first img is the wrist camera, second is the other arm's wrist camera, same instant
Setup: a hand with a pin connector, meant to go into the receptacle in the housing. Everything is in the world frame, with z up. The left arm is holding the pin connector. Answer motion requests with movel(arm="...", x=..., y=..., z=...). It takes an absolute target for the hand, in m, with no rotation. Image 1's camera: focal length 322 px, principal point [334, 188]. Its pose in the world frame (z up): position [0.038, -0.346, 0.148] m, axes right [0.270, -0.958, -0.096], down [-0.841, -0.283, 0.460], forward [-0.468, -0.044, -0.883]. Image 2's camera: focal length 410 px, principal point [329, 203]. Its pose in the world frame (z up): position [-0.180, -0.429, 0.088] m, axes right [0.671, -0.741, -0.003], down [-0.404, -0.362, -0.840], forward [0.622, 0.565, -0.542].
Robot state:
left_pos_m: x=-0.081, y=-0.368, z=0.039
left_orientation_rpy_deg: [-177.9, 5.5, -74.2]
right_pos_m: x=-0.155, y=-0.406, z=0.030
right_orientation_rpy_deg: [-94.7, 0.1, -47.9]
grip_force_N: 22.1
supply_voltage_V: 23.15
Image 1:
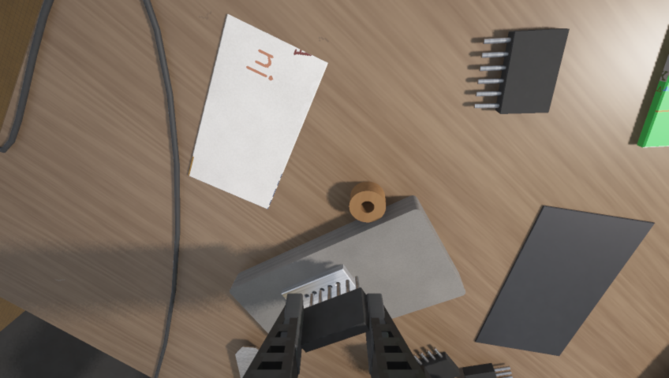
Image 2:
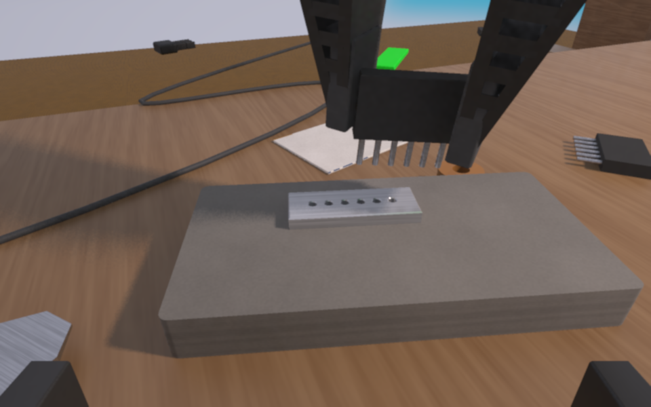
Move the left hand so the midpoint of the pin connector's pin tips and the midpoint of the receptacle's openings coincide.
movel(arm="left", x=-0.097, y=-0.362, z=0.030)
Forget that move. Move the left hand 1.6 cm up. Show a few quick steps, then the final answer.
Now at x=-0.081, y=-0.368, z=0.039
Move by x=0.000, y=0.000, z=0.016
x: -0.081 + 0.000 = -0.081
y: -0.368 + 0.000 = -0.368
z: 0.039 + 0.016 = 0.055
Answer: movel(arm="left", x=-0.081, y=-0.368, z=0.055)
